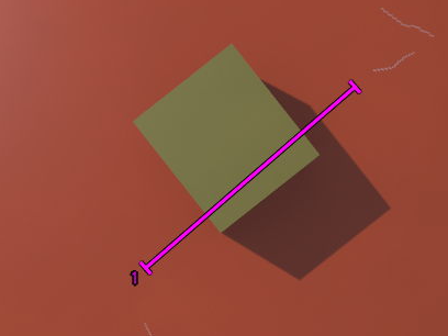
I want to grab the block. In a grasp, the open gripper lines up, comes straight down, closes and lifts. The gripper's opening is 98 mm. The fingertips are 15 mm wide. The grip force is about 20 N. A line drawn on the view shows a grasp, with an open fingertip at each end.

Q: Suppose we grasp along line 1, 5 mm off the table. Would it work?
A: Yes.
